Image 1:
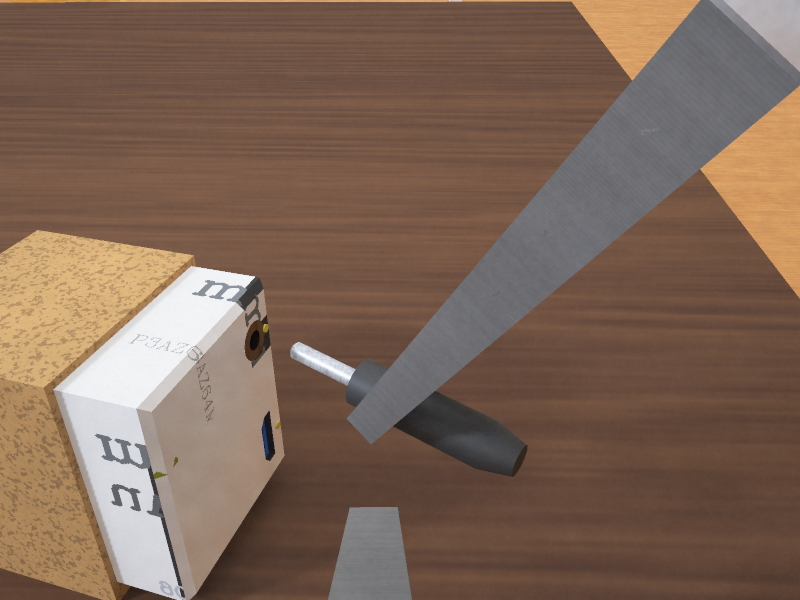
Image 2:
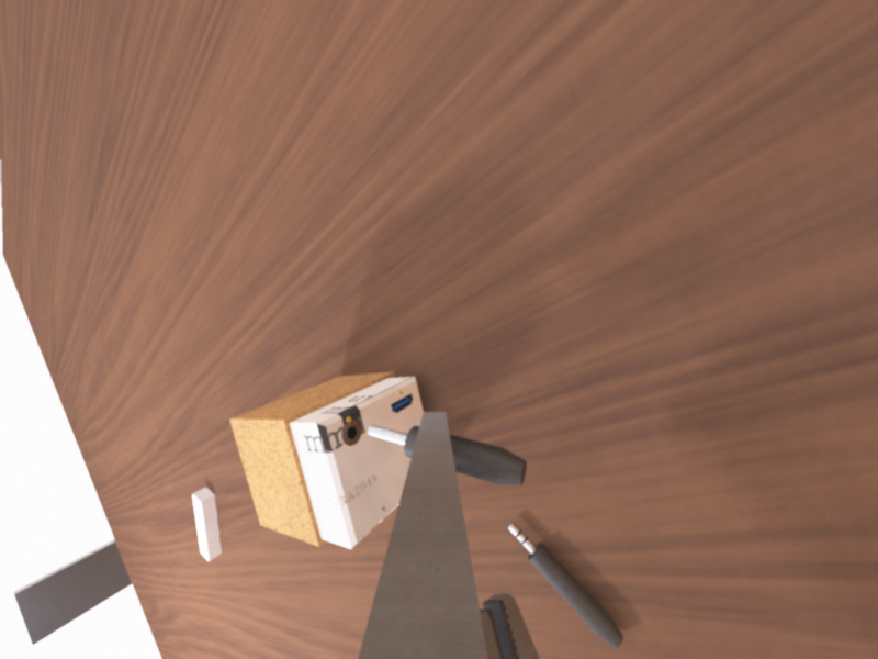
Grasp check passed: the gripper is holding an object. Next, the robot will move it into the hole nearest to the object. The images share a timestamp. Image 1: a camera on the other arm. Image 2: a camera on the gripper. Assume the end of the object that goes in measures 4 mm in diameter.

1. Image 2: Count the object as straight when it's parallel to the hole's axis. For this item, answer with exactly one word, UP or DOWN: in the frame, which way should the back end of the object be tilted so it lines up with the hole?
UP
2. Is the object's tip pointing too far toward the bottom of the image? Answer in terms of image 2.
No
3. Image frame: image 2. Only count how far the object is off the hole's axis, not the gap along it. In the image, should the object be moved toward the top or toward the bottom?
Bottom
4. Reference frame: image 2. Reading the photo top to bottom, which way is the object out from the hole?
Toward the top
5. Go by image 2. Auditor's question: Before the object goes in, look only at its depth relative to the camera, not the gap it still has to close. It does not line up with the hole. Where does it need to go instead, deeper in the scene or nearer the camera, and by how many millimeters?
Nearer the camera, 0.6 mm
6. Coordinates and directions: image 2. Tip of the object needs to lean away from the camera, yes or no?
Yes
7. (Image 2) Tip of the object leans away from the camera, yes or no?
No
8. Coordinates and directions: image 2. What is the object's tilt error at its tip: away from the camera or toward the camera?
The tip is off by 12° toward the camera.
